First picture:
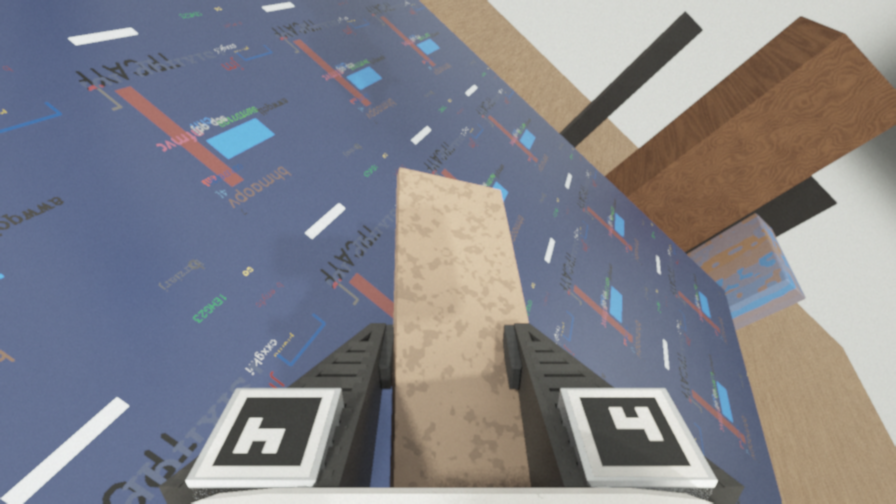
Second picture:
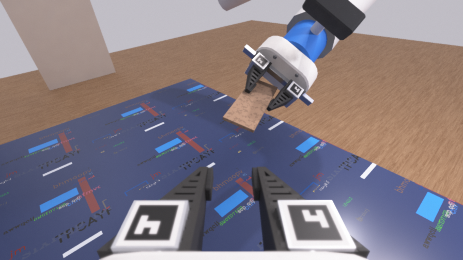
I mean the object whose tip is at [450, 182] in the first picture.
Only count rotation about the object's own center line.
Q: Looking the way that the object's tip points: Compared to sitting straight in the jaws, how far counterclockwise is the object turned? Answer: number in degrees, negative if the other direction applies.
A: -18
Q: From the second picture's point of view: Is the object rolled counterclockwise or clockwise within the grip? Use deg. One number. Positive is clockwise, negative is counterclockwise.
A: -18
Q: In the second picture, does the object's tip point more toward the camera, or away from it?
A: Toward
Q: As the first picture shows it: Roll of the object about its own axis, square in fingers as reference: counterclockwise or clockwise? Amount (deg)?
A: 18° clockwise
